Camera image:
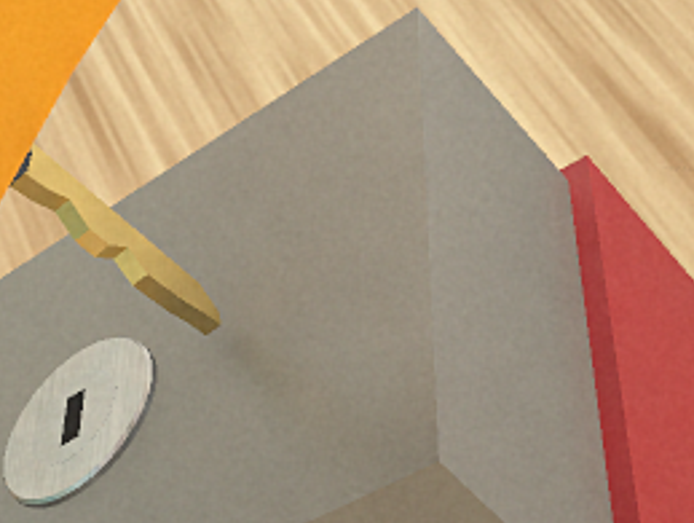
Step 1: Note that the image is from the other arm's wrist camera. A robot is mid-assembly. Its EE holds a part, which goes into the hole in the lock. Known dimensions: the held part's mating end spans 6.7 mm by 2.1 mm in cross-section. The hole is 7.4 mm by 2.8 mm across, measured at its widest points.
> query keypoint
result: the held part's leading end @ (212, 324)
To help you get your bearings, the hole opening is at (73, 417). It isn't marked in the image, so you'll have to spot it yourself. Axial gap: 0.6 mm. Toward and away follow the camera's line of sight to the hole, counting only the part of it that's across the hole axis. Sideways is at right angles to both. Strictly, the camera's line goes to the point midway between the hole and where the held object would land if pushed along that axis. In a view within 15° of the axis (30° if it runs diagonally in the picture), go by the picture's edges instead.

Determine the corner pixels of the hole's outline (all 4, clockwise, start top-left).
(67, 398), (85, 388), (79, 436), (60, 446)
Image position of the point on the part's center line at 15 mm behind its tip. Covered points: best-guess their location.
(114, 242)
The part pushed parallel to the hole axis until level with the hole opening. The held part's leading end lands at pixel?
(216, 327)
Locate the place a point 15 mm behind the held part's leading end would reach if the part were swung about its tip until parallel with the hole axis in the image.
(118, 238)
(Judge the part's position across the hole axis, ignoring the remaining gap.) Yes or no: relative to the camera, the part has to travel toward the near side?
No
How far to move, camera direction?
10.7 mm away from the camera.
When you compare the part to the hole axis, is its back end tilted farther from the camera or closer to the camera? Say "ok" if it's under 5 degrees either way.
ok
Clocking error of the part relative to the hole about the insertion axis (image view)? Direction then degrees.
CCW 7.8 deg
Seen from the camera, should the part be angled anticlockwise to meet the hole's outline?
No
